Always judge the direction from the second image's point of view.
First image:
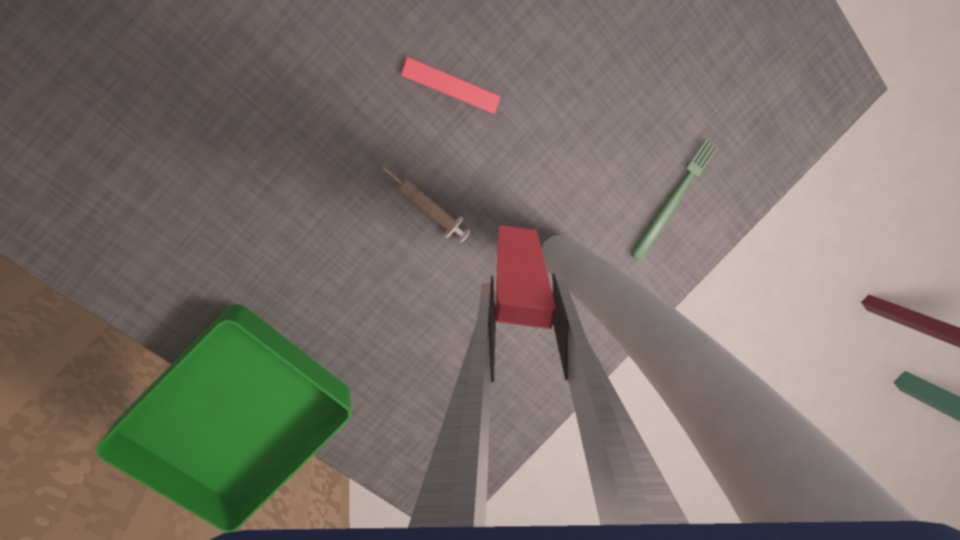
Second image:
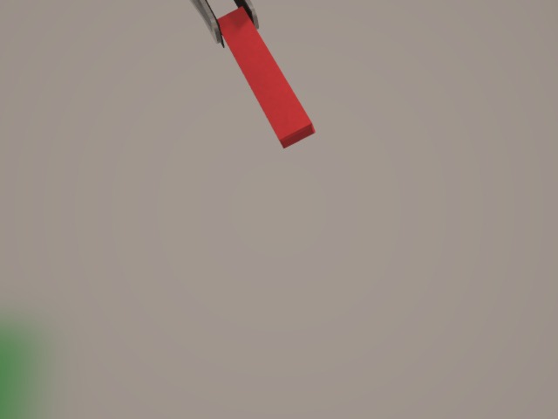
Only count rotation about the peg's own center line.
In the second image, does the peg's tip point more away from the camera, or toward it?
Toward
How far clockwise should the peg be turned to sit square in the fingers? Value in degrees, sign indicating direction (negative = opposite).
+10
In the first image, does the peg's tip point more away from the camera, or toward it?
Away
